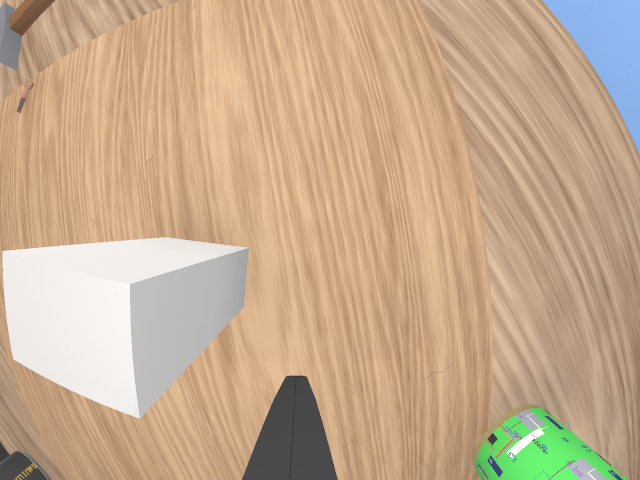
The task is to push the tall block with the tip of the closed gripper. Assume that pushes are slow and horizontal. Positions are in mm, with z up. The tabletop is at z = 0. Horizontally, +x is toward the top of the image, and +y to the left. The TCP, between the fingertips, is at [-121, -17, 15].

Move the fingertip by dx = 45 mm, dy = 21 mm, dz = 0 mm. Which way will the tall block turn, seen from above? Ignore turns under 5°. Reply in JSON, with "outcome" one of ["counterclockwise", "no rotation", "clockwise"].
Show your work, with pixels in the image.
The push goes from [296, 380] to [237, 264].
In the image, it goes mostly up.
The center of mass is at [154, 290]. Projected to the push's height, it's at [188, 277].
The push's line passes right of the center of mass.
Pushing up, right of the center of mass, turns it counterclockwise.
Answer: {"outcome": "counterclockwise"}
